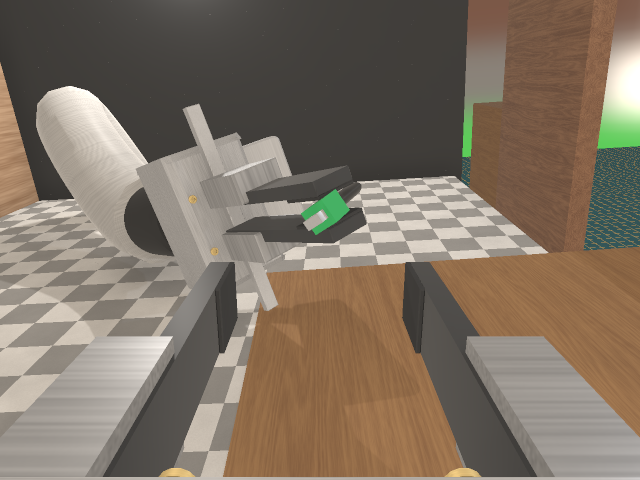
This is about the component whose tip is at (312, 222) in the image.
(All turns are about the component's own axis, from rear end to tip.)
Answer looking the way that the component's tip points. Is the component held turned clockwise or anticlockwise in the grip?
clockwise
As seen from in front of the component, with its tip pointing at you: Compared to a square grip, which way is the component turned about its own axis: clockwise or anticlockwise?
anticlockwise
